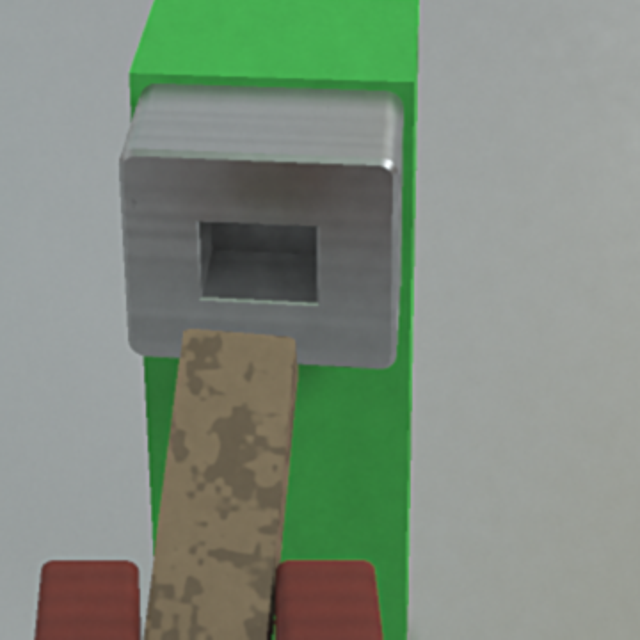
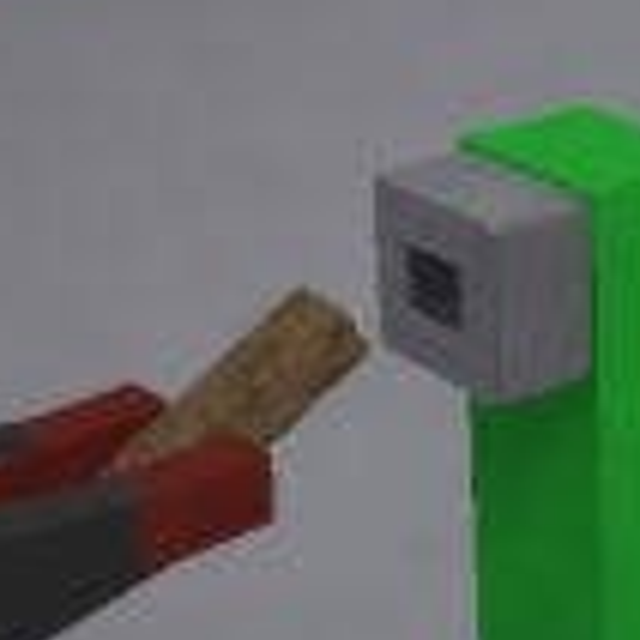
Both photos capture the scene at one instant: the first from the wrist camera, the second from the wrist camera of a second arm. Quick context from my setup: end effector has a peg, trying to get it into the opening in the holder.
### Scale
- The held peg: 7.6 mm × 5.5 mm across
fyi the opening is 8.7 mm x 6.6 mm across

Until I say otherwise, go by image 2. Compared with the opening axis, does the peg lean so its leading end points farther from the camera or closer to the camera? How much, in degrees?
15° closer

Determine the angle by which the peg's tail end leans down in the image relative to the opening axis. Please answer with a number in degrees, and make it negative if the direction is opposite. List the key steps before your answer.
Leading end at (337, 316)
10 mm back along its center line: (258, 390)
If it were straight, that would be at (243, 342)
The difference has a component of 50.6 px down in the image
At about 11.14 px/mm, that's 50.6 / 11.14 = 4.5 mm
Its tail end leans asin(4.5 / 10) = 27° that way, so its leading end points up in the image
=> 27

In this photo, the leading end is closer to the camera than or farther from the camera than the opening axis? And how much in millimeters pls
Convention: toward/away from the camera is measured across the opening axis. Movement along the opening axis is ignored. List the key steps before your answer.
Image 2: leading end at (337, 316), opening at (433, 289)
Image 1: leading end at (242, 347), opening at (258, 263)
Let g be the gap along the axis, d the offset away from image 2's camera, and s the offset downward in image 2
s ≈ 0.0 mm
In image 2 it looks 9.1 mm out along the axis: 0.86 g + 0.51 d = 9.1
In image 1 it looks -0.1 mm across the axis (right is positive): -0.82 d + 0.57 s = -0.1
Solving: g = 10.5 mm, d = 0.1 mm
=> 0.1 mm farther
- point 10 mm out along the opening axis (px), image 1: (244, 342)
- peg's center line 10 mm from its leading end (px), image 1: (226, 486)
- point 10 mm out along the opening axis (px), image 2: (342, 314)
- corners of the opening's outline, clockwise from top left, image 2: (406, 243), (458, 268), (461, 335), (409, 308)
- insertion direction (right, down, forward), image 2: [0.80, -0.18, 0.57]
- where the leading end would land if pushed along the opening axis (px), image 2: (433, 289)
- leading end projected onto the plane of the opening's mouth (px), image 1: (257, 264)

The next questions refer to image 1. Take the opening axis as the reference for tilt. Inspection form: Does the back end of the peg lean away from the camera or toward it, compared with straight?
The back end leans 31° away from the camera.

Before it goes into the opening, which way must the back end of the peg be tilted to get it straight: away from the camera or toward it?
The back end must be tilted 31° toward the camera.
